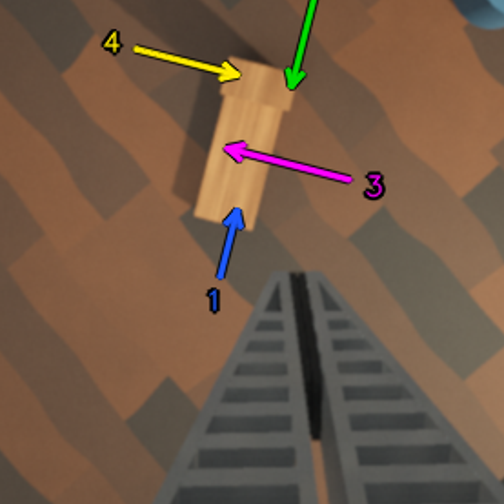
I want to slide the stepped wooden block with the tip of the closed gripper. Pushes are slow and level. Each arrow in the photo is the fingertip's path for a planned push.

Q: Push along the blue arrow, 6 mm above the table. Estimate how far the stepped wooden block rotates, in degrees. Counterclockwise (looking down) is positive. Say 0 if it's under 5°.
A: 0
